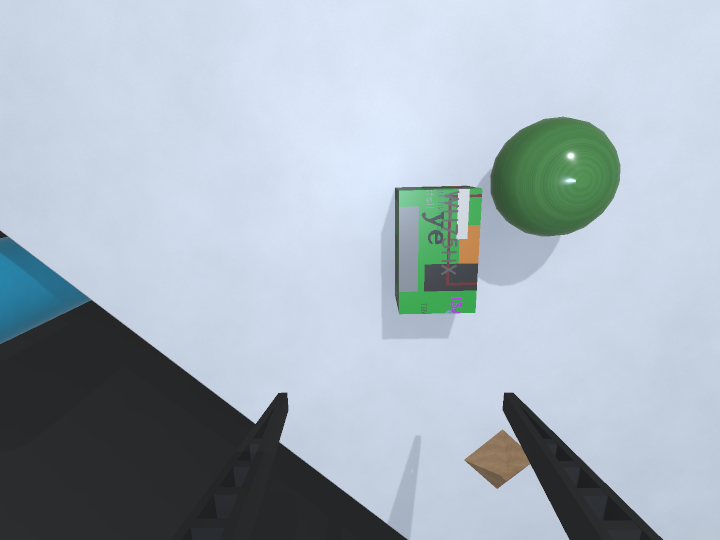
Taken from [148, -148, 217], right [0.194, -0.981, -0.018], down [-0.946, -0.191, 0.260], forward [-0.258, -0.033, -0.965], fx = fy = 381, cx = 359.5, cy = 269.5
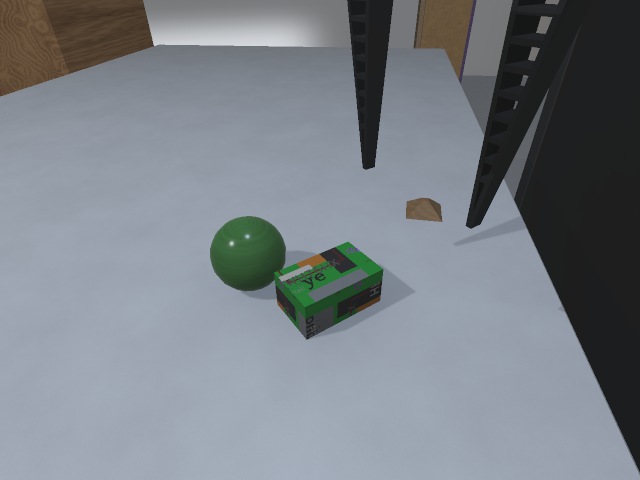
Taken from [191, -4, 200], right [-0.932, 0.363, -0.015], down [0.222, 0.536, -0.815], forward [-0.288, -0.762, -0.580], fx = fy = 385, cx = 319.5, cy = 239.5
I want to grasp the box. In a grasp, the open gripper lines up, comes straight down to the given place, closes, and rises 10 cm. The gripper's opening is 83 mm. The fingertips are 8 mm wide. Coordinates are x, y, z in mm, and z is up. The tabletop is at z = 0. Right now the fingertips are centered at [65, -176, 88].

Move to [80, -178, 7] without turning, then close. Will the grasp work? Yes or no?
No

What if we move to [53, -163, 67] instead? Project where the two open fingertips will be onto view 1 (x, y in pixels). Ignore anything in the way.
[266, 389] and [451, 389]

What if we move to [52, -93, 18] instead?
[165, 321] and [311, 320]

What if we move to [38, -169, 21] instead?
[292, 370] and [437, 370]

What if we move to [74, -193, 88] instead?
[336, 387] and [555, 387]

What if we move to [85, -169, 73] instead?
[287, 334] and [489, 333]

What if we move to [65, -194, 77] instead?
[336, 393] and [537, 393]

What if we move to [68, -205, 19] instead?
[364, 333] and [512, 332]
